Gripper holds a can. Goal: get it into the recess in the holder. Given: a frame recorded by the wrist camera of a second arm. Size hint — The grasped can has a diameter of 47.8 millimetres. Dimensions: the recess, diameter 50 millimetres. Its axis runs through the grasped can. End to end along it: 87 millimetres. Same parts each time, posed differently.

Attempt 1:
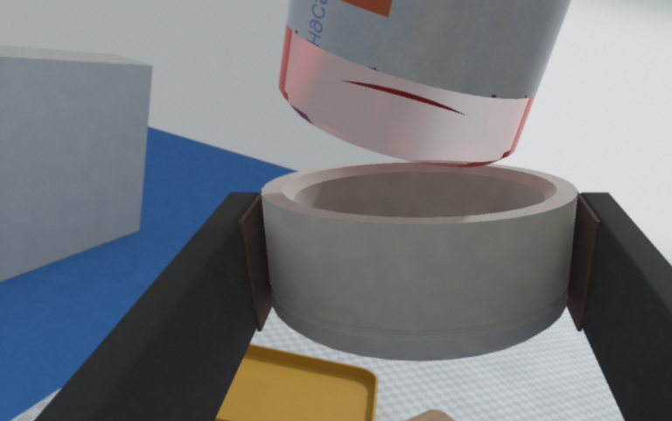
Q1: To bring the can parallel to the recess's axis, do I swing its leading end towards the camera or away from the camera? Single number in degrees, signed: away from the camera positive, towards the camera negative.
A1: -12
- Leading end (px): (399, 118)

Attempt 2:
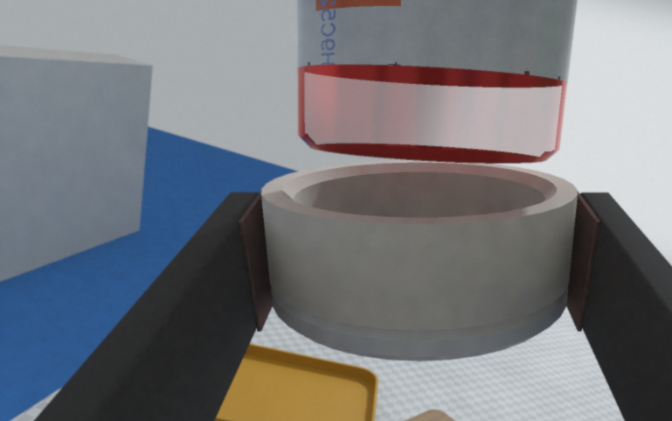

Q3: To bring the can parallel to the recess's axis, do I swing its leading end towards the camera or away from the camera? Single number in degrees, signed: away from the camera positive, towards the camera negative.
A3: +4
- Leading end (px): (428, 151)

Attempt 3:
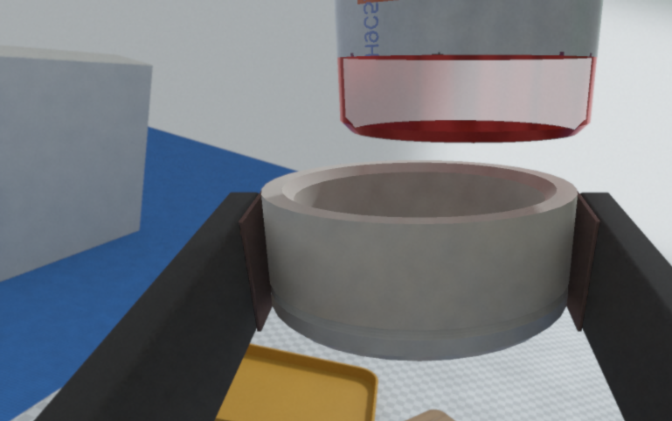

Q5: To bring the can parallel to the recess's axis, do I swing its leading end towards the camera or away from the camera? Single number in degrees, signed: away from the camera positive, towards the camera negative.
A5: 0
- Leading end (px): (463, 129)

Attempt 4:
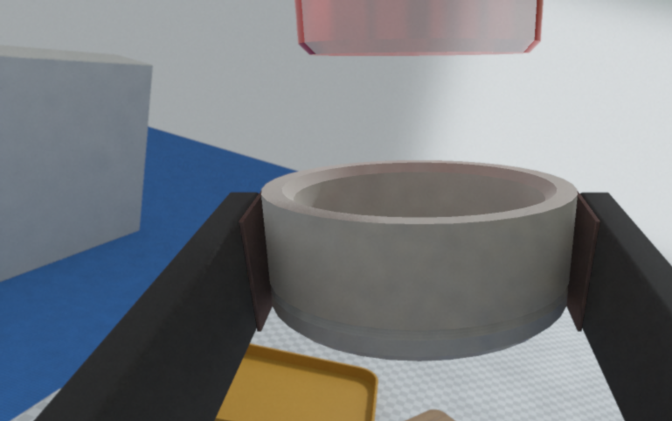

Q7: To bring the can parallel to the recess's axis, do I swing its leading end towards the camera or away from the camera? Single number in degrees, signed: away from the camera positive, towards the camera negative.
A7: -1
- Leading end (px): (419, 54)

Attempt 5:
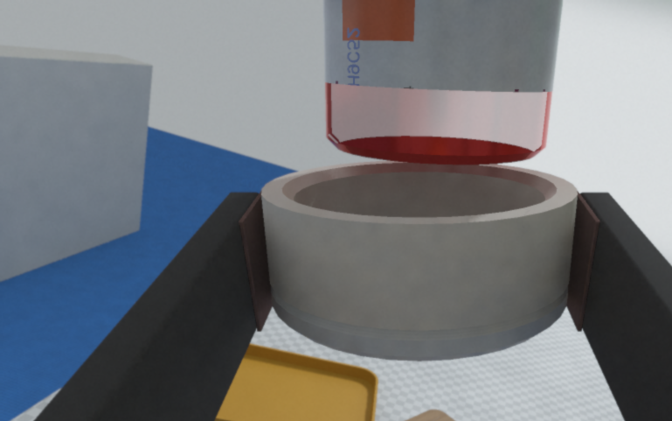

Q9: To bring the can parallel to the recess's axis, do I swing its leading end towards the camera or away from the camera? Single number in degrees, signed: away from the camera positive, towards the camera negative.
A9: 0
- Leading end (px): (435, 148)

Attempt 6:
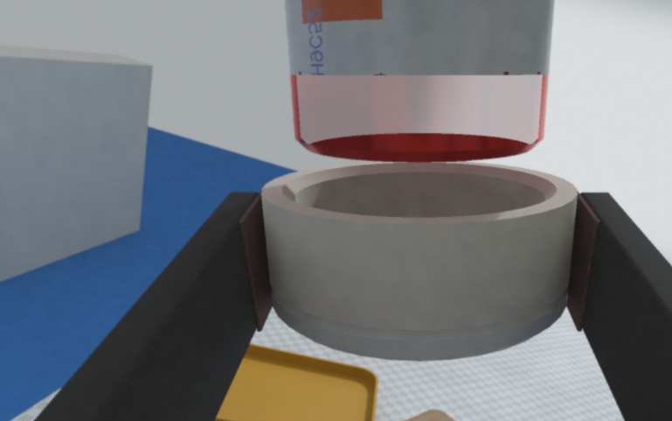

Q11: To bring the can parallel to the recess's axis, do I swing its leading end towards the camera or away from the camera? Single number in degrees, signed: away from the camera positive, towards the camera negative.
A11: 0
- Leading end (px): (419, 144)

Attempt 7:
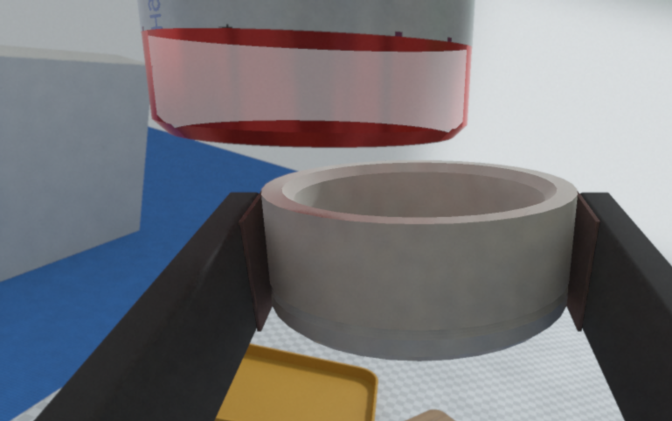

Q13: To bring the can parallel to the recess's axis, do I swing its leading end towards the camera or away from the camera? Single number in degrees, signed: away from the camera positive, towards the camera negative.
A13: +1
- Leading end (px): (317, 130)

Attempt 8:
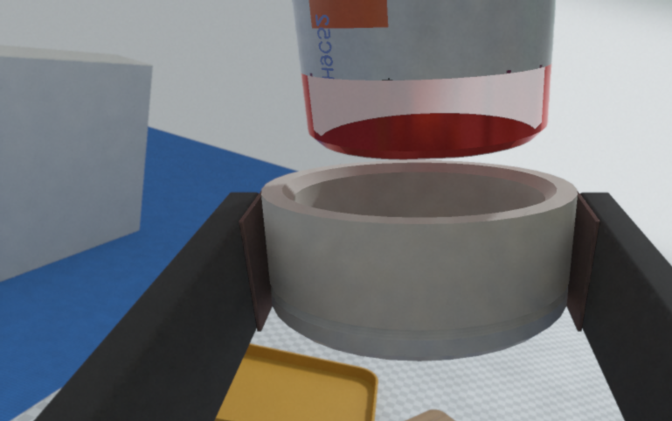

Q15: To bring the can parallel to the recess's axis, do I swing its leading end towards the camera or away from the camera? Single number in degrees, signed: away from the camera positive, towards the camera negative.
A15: -6
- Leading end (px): (427, 132)
